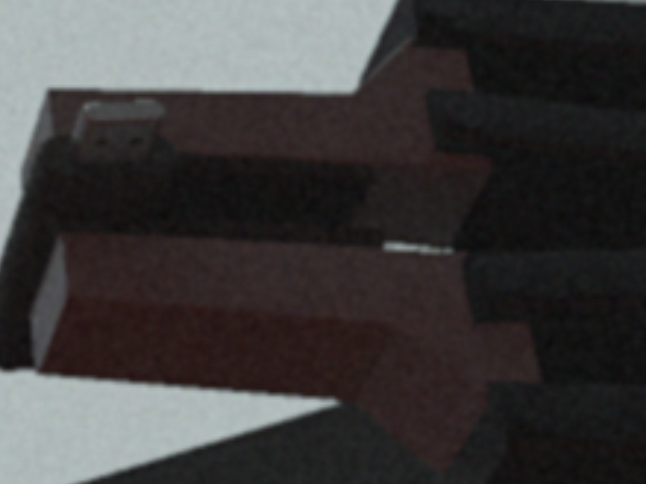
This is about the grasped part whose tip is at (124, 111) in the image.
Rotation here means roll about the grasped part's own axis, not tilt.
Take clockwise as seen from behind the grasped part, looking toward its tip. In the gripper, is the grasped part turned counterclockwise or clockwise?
clockwise

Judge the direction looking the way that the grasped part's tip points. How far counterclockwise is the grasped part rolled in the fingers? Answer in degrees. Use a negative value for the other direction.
-5.9
